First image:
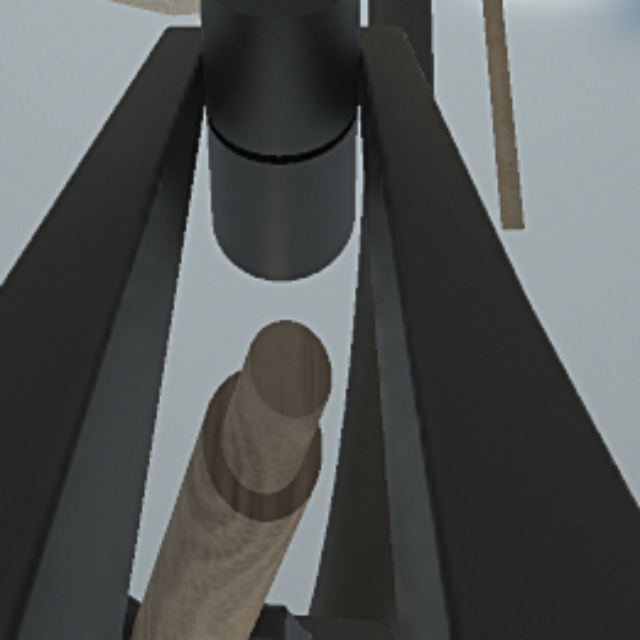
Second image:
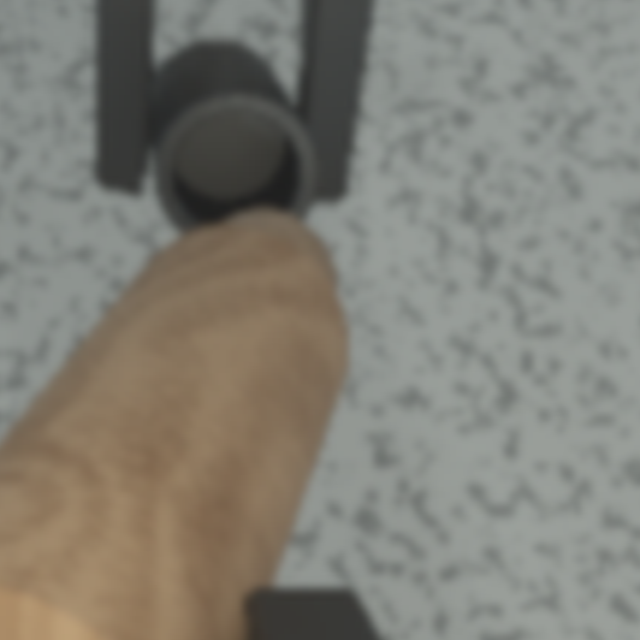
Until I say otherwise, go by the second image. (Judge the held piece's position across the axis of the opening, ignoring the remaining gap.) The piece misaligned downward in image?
Yes
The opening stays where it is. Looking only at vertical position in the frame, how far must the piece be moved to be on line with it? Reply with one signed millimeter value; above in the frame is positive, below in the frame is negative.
+1.8 mm
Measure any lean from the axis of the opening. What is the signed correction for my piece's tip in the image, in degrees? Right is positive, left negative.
-15°
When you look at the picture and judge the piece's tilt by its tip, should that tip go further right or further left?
The tip should go further left.
